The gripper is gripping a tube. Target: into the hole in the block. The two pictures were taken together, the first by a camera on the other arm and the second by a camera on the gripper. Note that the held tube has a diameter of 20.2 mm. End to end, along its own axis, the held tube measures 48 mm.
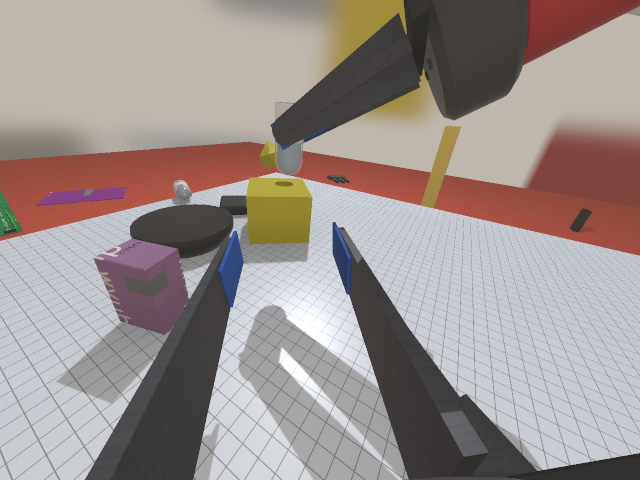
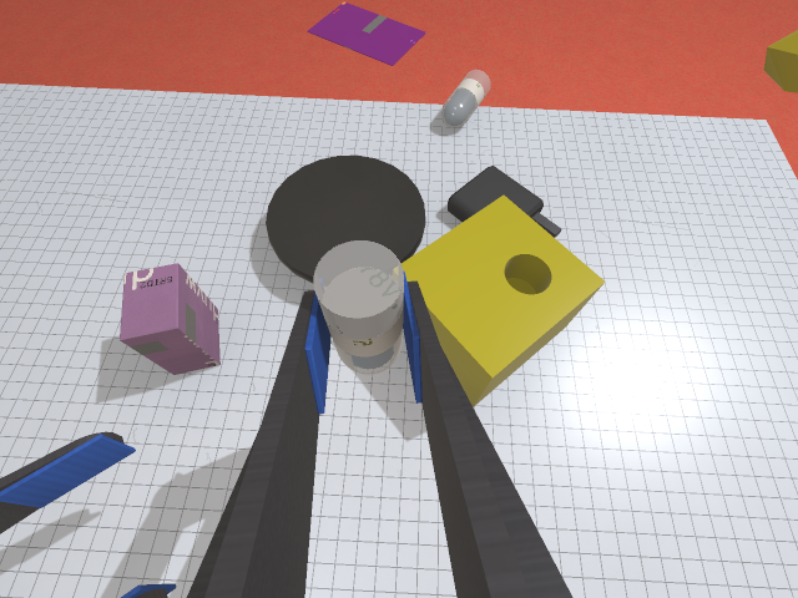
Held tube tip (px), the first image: [288, 174]
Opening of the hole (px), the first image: [284, 183]
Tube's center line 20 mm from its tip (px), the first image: [289, 147]
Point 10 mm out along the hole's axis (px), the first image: [284, 174]
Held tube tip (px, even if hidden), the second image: [371, 352]
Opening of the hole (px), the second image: [527, 273]
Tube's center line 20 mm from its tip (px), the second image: [367, 327]
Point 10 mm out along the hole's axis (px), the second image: [534, 261]
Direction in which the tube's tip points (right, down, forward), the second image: [-0.02, 0.47, 0.88]
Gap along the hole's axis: 30.0 mm
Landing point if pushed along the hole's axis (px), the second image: [375, 379]
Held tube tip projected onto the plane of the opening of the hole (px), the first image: [287, 211]

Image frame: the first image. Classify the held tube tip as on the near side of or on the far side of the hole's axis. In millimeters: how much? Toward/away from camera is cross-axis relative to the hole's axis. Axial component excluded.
81.7 mm to the near side

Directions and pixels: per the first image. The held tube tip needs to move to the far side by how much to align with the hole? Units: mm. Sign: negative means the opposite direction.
81.7
